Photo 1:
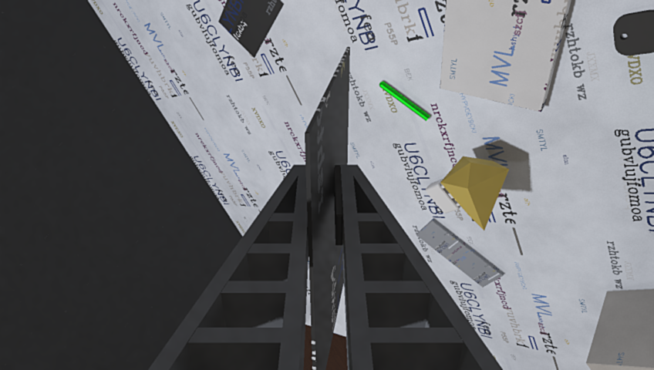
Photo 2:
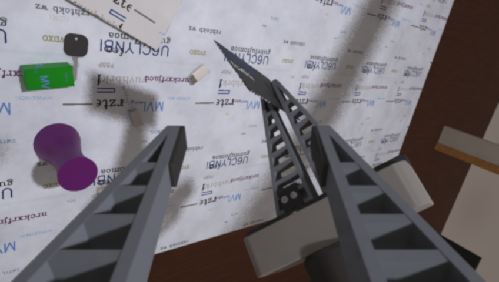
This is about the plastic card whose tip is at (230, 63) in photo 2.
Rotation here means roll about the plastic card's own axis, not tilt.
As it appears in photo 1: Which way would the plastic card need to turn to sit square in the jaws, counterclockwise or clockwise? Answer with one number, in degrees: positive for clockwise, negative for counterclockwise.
-10
